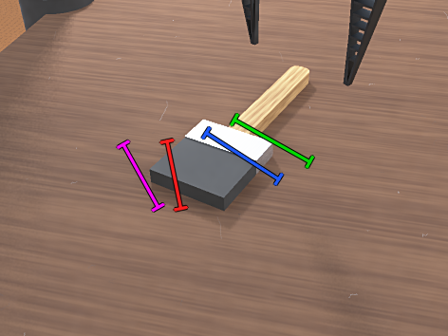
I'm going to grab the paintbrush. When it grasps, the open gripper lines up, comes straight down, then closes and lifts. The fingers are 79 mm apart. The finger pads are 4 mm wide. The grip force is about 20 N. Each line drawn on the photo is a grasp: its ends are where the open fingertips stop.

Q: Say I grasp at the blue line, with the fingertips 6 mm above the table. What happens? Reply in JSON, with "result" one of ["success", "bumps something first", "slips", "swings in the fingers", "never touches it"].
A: {"result": "bumps something first"}
